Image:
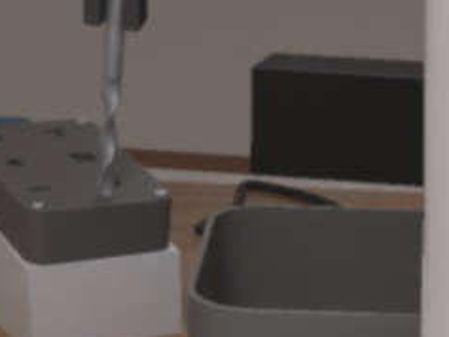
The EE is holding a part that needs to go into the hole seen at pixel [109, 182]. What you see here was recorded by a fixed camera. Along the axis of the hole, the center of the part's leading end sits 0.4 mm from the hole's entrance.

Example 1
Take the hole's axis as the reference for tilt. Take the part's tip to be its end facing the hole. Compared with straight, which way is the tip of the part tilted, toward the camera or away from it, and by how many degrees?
Toward the camera, 8.7°
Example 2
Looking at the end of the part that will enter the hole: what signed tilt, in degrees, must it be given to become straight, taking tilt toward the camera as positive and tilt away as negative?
-8.7°
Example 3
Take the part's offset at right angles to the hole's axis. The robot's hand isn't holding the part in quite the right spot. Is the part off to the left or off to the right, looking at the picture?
It's off to the left.
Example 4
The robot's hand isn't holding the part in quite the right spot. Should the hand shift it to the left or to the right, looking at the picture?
It should shift it to the right.
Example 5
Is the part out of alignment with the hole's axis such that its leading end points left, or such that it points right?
left
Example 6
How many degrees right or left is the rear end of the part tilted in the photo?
2.3° right.
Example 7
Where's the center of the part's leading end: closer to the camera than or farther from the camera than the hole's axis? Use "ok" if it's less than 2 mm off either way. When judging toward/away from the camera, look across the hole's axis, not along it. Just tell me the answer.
closer
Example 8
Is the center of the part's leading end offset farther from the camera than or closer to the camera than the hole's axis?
closer
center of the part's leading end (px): (104, 194)
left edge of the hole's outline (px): (99, 181)
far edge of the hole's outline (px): (110, 178)
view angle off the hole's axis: 68.4 degrees
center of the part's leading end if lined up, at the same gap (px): (109, 181)
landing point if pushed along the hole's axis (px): (104, 195)
